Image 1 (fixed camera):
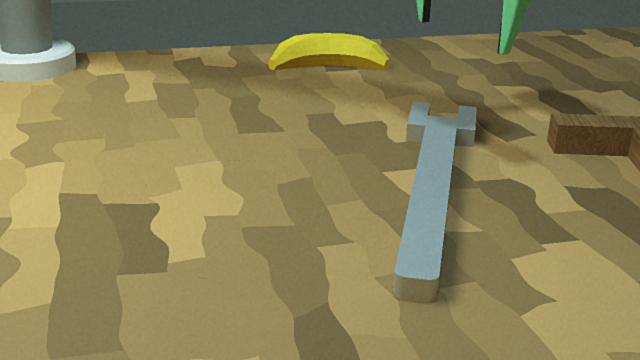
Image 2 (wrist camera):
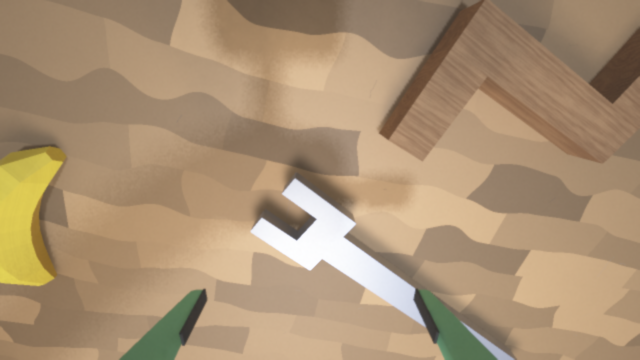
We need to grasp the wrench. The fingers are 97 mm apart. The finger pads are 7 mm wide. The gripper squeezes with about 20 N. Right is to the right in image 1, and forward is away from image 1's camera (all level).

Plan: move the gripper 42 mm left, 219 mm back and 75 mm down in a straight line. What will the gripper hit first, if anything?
Nothing
